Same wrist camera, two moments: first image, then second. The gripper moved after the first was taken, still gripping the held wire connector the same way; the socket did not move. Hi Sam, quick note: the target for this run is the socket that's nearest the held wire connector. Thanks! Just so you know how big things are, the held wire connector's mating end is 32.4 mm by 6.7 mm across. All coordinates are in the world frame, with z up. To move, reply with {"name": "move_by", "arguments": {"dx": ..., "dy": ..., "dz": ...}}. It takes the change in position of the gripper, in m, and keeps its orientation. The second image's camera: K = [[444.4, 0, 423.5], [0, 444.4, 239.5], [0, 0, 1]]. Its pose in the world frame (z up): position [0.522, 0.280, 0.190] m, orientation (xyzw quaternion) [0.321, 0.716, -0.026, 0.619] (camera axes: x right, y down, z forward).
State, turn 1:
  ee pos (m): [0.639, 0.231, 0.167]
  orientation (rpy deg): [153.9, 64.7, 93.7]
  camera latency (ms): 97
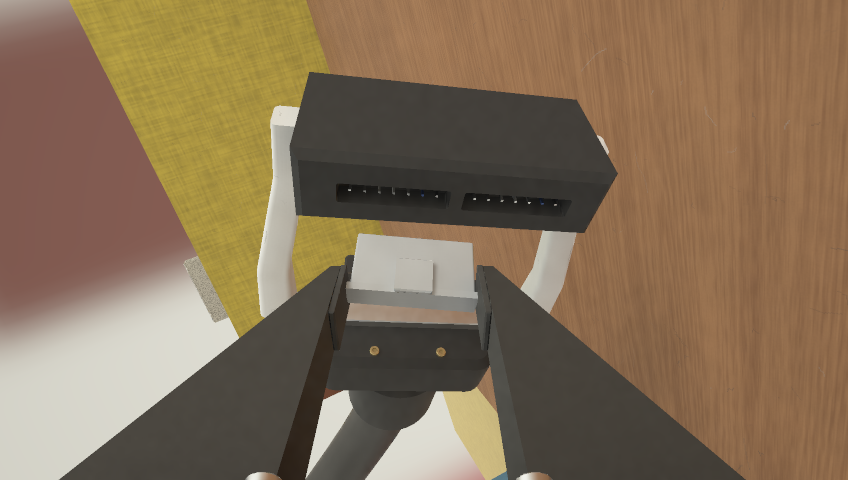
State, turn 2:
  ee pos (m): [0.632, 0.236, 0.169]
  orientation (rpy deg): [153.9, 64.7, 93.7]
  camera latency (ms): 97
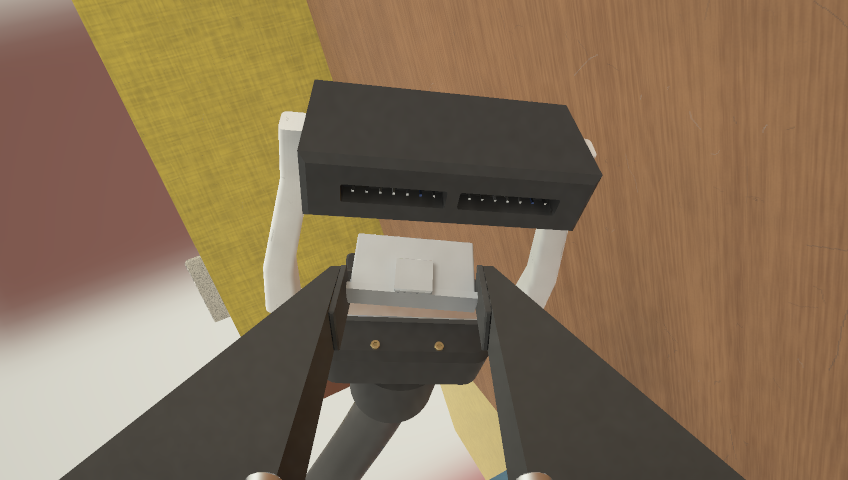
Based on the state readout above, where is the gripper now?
[0.632, 0.236, 0.169]
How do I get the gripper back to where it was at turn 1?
{"name": "move_by", "arguments": {"dx": 0.007, "dy": -0.005, "dz": -0.002}}
